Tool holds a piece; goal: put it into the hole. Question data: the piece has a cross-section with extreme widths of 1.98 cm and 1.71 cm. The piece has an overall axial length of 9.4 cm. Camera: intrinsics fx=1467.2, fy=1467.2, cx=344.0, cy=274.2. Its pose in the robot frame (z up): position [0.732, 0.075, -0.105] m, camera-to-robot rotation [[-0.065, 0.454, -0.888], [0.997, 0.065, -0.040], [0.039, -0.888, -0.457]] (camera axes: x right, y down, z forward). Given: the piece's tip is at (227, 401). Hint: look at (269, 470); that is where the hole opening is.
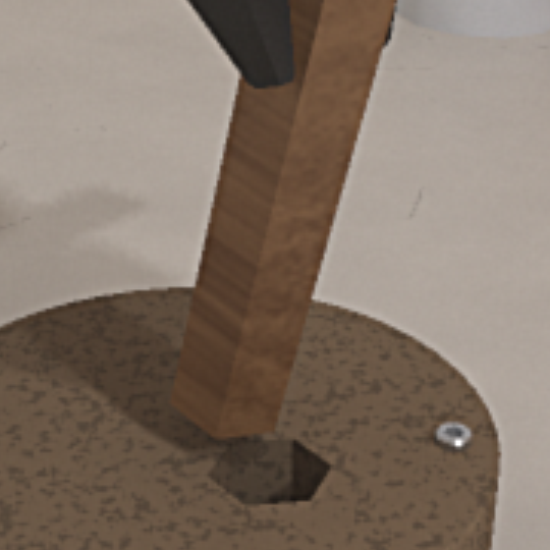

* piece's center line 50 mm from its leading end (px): (289, 152)
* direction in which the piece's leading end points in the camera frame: [-0.22, 0.75, 0.62]
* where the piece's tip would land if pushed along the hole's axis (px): (227, 439)
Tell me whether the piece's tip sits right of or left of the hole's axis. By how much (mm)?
left, 7 mm
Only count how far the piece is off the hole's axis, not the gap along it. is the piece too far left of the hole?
yes
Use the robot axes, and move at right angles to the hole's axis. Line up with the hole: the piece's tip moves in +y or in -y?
+y
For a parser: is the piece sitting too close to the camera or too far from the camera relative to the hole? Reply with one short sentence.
It is too far from the camera.
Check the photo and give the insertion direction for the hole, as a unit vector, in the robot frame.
[0.00, 0.00, -1.00]
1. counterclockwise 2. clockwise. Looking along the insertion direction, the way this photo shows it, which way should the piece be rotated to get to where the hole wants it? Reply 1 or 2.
2
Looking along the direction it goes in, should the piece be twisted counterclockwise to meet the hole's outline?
No.
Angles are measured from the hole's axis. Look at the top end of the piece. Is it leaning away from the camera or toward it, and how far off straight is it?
Toward the camera, 13 degrees
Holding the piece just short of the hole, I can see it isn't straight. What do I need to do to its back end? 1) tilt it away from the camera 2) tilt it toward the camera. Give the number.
1
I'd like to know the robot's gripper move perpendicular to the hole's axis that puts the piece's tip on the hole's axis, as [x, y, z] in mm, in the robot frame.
[8.1, 7.9, 0.0]
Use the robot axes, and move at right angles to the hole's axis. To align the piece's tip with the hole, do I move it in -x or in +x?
+x
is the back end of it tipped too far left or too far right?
right
